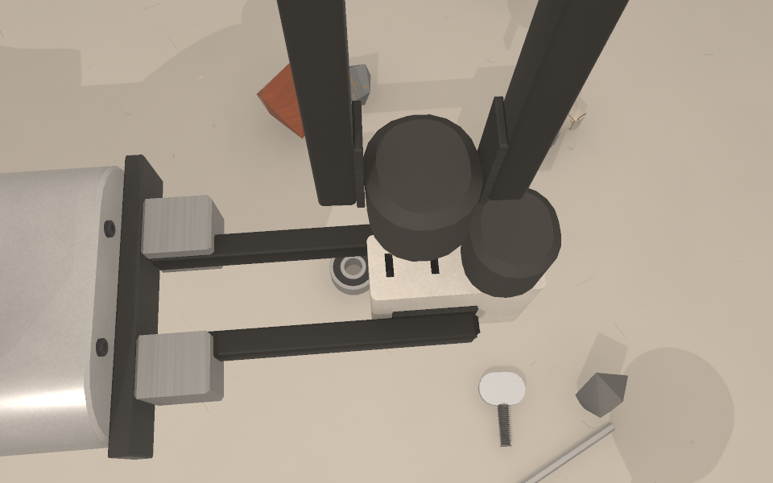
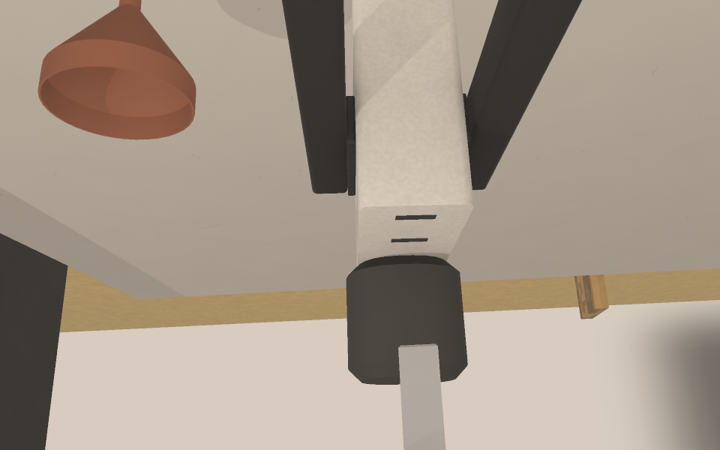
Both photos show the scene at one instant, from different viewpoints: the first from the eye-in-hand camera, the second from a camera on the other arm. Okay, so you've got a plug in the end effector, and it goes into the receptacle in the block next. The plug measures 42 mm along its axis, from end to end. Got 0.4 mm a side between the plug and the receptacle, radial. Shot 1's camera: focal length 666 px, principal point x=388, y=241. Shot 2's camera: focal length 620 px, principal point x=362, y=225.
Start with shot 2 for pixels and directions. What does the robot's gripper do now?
Roll the plug 6° clockwise, as seen from its rear end. Then push it straight in.
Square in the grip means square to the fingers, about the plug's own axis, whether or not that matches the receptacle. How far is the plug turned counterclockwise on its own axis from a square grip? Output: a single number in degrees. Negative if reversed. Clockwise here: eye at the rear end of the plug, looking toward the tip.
8
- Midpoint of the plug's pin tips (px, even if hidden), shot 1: x=415, y=238
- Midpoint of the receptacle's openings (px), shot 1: x=411, y=263
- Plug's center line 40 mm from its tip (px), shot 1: x=422, y=168
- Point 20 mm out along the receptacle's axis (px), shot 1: x=415, y=239
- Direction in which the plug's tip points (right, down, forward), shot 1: [0.01, 0.33, 0.94]
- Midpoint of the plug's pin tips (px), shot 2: x=418, y=351
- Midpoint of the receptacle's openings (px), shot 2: x=412, y=229
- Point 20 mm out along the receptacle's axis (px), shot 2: x=419, y=339
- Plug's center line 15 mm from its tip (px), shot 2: x=424, y=444
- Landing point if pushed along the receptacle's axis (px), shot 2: x=410, y=229
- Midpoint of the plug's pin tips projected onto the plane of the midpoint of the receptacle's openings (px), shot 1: x=411, y=264
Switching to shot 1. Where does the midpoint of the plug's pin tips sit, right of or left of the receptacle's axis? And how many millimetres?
Right, 0.1 mm
